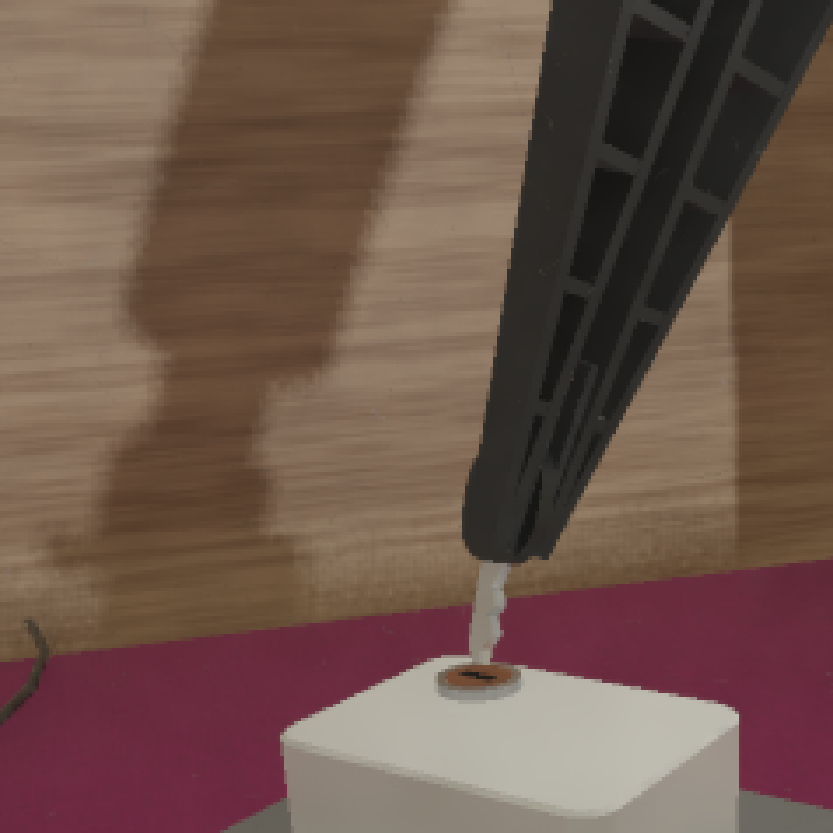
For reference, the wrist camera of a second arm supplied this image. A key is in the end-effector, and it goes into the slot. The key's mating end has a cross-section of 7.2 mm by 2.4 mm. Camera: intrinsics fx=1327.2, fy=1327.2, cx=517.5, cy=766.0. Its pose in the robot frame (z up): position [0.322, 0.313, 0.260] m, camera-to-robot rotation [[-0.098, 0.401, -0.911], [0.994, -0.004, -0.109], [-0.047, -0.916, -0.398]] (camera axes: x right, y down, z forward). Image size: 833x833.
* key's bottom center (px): [481, 663]
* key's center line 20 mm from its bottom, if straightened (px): [475, 563]
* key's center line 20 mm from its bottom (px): [497, 561]
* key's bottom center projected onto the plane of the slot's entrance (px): [482, 674]
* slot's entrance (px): [478, 675]
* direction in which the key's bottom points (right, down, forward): [-0.16, 0.98, 0.10]
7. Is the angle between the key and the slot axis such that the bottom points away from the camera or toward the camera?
toward
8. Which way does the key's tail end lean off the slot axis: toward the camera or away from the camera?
away
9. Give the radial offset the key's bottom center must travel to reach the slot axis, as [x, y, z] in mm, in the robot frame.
[1.0, -0.6, 0.0]
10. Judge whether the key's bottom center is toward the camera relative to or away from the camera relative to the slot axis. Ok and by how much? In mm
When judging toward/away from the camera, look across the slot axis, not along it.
away, 1 mm
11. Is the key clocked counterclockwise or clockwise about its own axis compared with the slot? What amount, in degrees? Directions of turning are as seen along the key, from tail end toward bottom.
Can't tell exactly from this view: probably between 31.0° clockwise and 13.0° counterclockwise. I'd look again from closer, or from another side.
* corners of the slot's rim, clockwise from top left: [459, 674], [467, 670], [498, 676], [490, 681]
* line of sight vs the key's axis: 88.2°
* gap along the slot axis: 2 mm
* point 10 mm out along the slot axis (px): [475, 626]
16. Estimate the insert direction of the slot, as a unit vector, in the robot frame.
[0.00, 0.00, -1.00]
